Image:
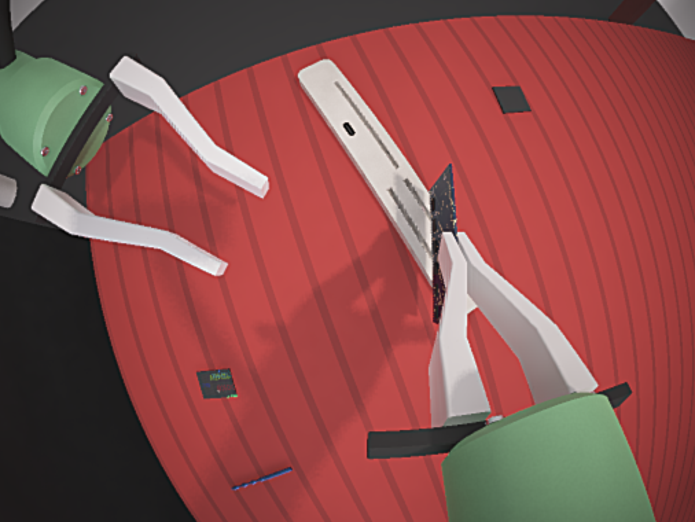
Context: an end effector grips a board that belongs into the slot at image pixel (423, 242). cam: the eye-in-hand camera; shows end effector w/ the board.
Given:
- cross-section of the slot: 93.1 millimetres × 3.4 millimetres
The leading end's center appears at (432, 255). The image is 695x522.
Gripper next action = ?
Roll the board 31° anticlockwise, as seen from its rear end. Shift the board 4 mm to the left and 10 mm toward the top of the picture. Then guide it straight in.
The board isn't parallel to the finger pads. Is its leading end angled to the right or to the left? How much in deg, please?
Right, 1°
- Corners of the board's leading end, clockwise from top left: (428, 194), (431, 194), (434, 318), (432, 318)
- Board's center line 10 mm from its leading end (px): (436, 253)
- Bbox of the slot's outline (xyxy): [387, 187, 457, 297]
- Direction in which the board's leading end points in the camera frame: [0.01, 0.14, 0.99]
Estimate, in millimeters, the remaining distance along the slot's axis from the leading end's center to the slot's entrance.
Unclear when looking along the axis: probably 0 to 20 mm. A side view would help.
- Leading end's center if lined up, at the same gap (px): (426, 240)
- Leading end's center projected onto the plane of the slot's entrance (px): (429, 256)
